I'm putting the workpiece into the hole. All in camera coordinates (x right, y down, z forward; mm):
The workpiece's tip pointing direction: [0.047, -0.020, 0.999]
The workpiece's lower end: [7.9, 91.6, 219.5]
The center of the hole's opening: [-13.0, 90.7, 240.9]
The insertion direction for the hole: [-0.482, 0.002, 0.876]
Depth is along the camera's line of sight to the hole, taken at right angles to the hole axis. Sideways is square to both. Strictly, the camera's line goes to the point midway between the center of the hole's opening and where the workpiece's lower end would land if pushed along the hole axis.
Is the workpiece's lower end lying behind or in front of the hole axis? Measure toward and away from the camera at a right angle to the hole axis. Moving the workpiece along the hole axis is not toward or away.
behind
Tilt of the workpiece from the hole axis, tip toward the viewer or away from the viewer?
away
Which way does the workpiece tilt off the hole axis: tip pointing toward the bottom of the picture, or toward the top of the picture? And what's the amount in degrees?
21° up
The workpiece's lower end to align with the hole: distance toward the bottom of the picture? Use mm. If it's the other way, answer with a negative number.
4.3
